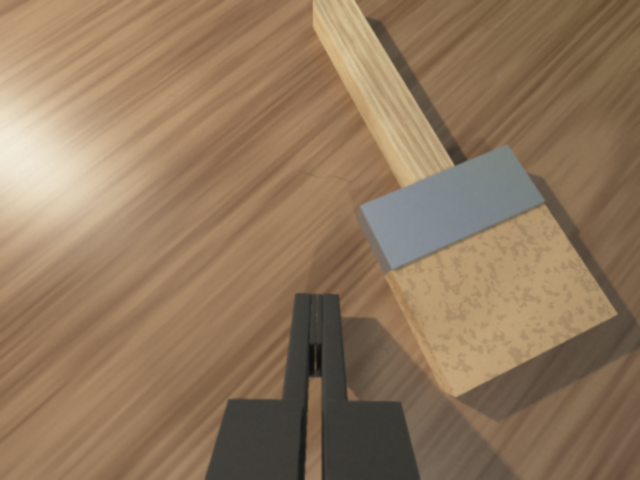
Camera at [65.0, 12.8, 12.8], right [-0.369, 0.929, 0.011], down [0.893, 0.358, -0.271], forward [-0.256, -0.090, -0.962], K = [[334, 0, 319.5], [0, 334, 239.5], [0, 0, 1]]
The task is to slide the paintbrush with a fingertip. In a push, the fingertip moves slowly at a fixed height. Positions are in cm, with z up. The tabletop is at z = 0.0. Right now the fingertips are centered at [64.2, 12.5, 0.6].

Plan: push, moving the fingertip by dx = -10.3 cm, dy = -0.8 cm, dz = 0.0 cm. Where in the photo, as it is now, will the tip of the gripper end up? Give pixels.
[386, 80]

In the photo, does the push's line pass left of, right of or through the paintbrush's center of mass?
Left of it

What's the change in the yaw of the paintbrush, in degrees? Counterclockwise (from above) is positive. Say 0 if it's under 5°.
-17

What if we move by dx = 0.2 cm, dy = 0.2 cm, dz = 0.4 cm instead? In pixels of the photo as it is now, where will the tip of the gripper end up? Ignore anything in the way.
[320, 314]

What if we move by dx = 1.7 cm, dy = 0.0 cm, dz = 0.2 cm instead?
[297, 356]

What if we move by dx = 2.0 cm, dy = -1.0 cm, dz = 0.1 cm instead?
[268, 352]
